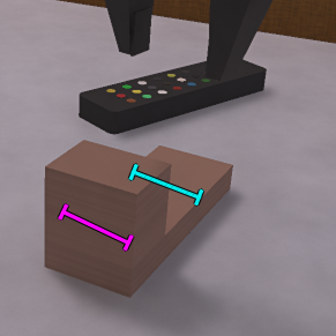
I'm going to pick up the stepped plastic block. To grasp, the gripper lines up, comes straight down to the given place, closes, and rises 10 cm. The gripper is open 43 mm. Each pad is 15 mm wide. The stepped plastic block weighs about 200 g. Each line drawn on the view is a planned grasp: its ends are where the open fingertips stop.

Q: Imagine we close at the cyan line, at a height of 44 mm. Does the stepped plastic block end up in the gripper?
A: No.
